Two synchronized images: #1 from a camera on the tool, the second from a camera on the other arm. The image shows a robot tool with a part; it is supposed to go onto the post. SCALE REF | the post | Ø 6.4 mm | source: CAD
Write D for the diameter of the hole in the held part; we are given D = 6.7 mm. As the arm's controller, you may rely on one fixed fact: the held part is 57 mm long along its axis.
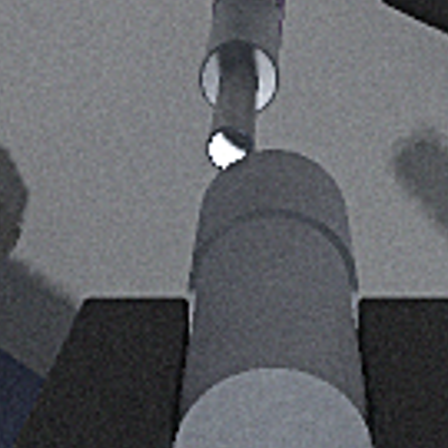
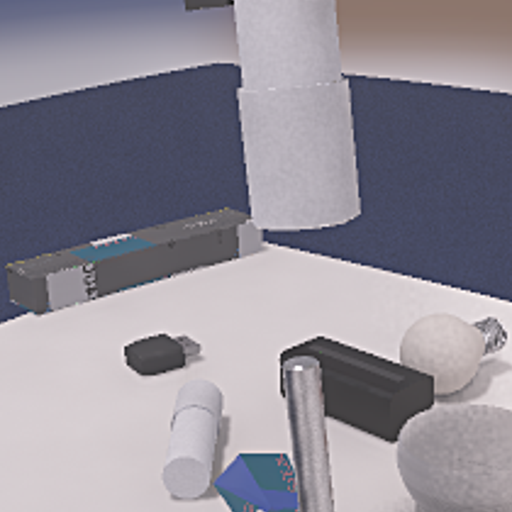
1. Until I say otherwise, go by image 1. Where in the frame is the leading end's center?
(273, 220)

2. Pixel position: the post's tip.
(230, 149)

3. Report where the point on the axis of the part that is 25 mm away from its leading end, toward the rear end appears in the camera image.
(273, 301)

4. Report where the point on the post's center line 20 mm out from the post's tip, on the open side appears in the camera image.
(225, 195)

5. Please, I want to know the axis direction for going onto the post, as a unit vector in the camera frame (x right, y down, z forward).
[0.00, -0.19, 0.98]

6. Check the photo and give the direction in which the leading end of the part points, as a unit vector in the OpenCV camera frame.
[0.00, -0.19, 0.98]

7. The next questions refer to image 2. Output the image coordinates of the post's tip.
(300, 361)

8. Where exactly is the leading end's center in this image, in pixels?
(306, 218)

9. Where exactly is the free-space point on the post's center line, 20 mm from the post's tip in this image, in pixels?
(287, 248)

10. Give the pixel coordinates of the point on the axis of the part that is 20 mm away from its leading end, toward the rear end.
(293, 94)

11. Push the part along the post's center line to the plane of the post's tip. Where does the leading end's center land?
(322, 368)

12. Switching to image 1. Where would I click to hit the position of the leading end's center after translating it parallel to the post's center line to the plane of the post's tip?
(273, 158)

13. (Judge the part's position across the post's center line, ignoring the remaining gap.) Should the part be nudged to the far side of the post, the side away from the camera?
No
